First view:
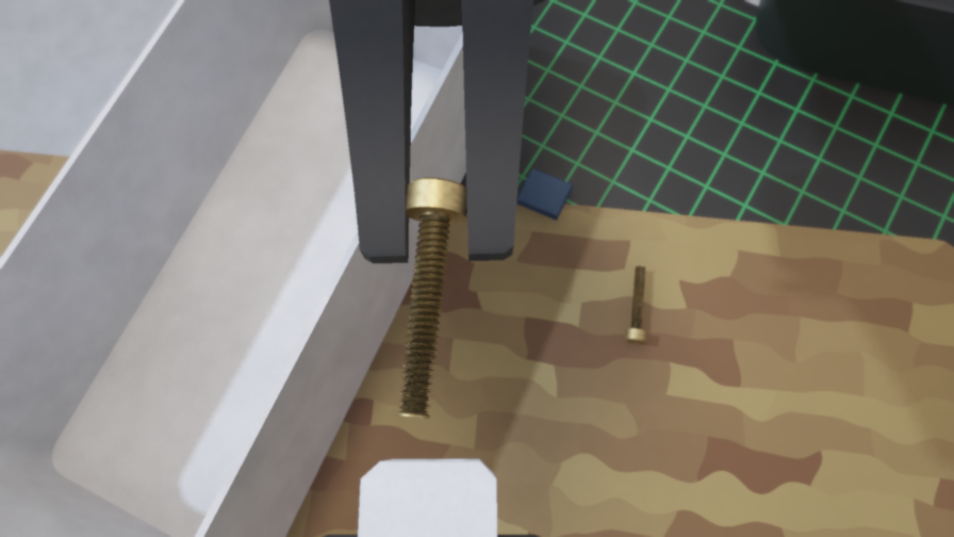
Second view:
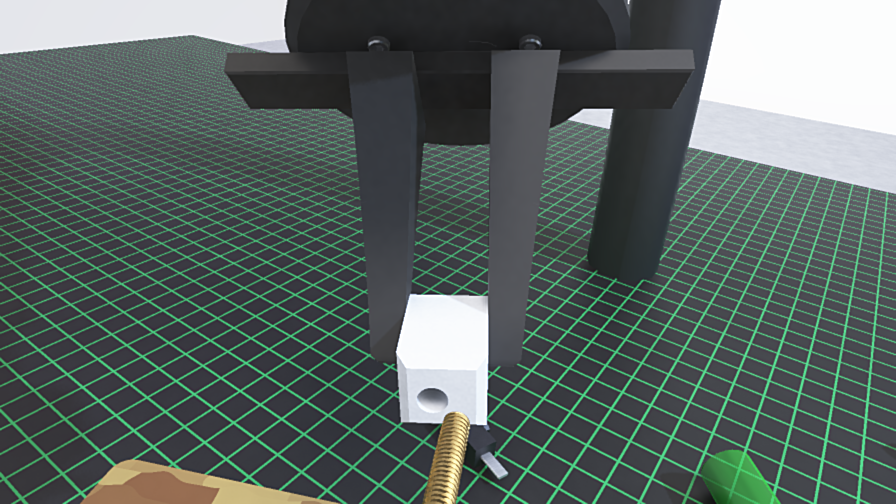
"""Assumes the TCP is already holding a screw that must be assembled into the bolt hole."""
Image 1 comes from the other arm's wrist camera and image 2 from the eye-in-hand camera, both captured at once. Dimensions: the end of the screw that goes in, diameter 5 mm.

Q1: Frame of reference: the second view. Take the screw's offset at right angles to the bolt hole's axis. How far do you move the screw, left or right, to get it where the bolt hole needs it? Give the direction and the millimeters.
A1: 5 mm left
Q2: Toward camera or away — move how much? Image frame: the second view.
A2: 1 mm away from the camera.
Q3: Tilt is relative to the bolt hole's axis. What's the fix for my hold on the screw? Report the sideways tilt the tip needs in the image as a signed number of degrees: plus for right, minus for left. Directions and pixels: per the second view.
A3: -6°
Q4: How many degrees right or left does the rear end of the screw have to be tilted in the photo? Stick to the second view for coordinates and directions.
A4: 6° right.
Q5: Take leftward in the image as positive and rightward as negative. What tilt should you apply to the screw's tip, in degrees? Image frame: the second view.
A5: 6°
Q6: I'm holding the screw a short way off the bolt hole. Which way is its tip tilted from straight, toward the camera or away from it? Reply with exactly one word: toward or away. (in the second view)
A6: away
